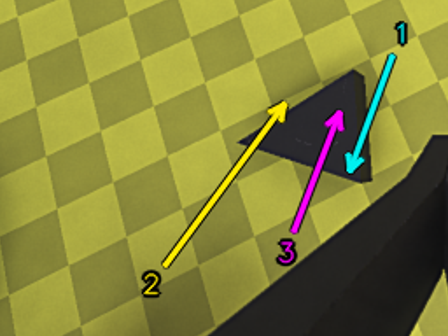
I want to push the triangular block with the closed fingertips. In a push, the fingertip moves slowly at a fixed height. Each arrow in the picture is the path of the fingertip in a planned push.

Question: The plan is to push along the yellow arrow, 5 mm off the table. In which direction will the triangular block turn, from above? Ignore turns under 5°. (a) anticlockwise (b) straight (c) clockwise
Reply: c
